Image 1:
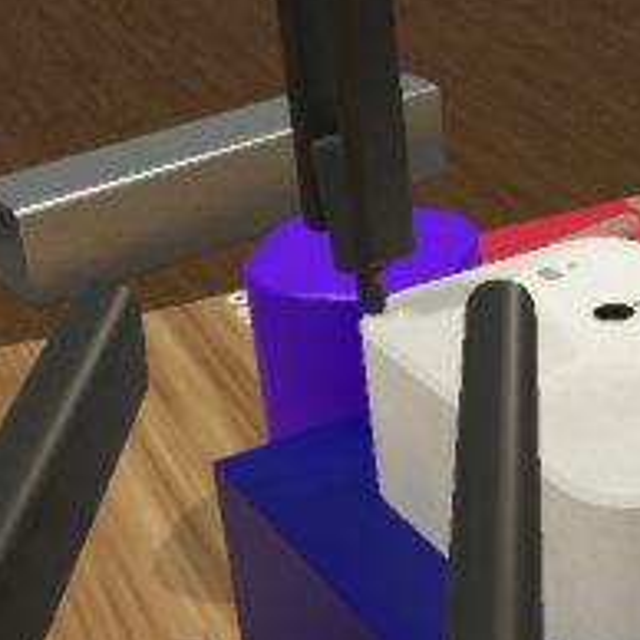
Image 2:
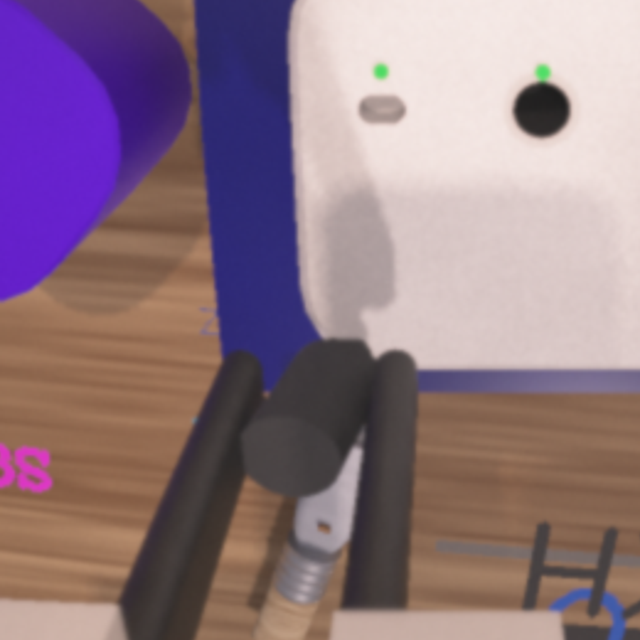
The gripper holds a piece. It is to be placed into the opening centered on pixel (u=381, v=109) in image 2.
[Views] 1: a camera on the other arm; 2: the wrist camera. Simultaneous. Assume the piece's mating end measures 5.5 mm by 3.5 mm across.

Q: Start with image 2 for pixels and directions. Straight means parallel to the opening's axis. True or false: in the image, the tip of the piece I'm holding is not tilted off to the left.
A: True
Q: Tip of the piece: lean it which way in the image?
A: Left
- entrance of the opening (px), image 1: [549, 274]
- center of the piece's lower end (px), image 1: [374, 312]
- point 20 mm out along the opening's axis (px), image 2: [369, 147]
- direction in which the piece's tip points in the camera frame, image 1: [0.14, 0.93, 0.34]
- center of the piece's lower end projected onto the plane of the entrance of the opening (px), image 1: [374, 315]
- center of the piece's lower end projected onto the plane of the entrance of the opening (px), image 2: [353, 345]
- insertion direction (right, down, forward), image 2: [0.00, -0.47, 0.89]
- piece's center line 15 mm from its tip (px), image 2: [322, 399]
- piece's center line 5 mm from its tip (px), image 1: [369, 283]
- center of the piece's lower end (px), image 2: [353, 347]
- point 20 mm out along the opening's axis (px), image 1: [543, 161]
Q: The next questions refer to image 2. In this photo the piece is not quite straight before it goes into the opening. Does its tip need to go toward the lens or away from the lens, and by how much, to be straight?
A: Away from the lens, 2°
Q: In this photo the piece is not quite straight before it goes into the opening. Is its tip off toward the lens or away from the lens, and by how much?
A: Toward the lens, 2°
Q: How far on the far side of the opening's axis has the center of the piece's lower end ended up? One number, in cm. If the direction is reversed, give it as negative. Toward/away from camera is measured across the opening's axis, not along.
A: 3.1
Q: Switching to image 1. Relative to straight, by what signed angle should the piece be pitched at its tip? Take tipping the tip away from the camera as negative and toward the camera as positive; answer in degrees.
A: -8°
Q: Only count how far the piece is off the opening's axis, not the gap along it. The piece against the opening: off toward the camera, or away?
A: toward the camera
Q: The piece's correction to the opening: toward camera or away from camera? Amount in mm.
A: Away from camera, 11 mm.
